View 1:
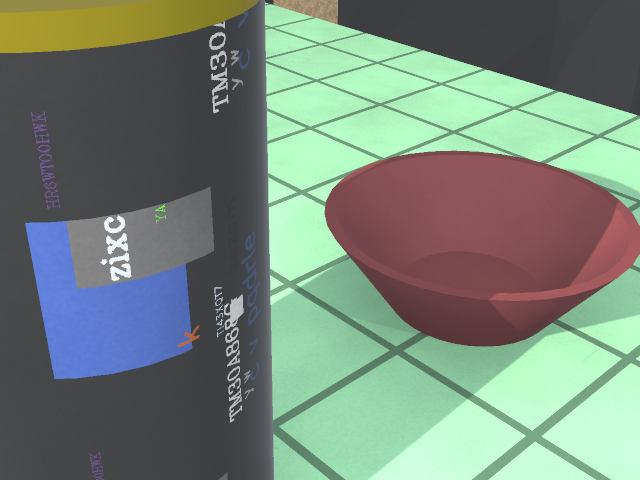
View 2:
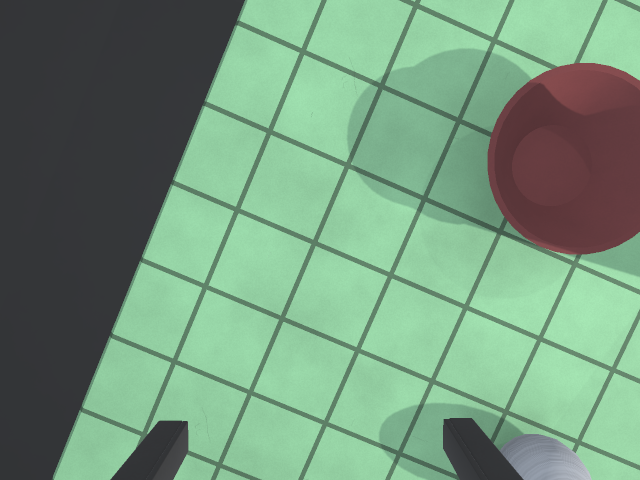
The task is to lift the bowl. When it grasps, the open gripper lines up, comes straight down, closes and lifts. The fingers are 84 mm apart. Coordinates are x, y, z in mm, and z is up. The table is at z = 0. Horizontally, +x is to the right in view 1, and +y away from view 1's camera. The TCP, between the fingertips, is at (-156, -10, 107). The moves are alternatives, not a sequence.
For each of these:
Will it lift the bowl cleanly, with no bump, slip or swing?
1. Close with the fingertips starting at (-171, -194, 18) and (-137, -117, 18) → No.
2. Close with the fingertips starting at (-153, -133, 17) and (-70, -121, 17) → No.
